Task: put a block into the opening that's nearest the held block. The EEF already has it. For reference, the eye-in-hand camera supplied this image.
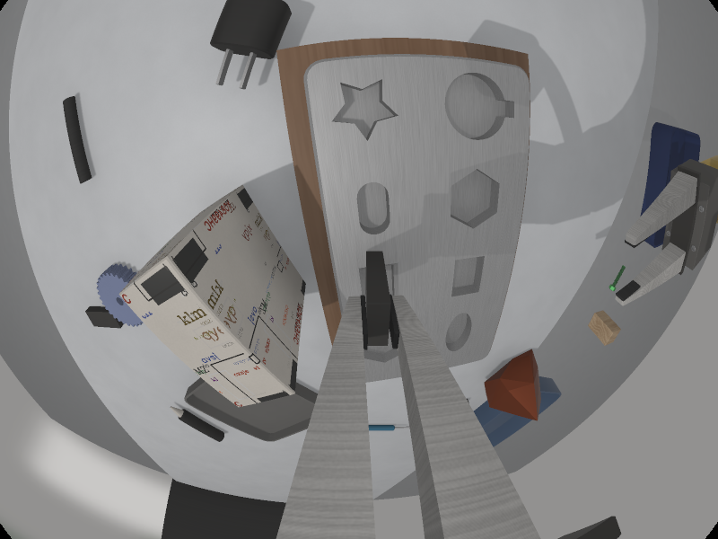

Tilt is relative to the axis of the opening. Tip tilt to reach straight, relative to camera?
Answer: 7° toward the camera.

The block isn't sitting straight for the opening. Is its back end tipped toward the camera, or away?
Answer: Toward

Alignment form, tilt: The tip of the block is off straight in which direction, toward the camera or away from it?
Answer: The tip is off straight by 7° away from the camera.

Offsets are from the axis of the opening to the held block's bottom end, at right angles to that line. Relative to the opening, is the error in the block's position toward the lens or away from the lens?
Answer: Toward the lens

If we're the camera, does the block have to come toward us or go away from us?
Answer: away from us

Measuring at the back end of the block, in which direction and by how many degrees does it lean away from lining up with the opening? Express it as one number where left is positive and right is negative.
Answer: +5°

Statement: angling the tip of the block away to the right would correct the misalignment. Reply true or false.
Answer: false

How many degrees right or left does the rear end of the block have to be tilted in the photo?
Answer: 5° right.

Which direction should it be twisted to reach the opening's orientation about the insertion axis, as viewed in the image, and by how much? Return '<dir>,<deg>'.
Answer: counterclockwise,6
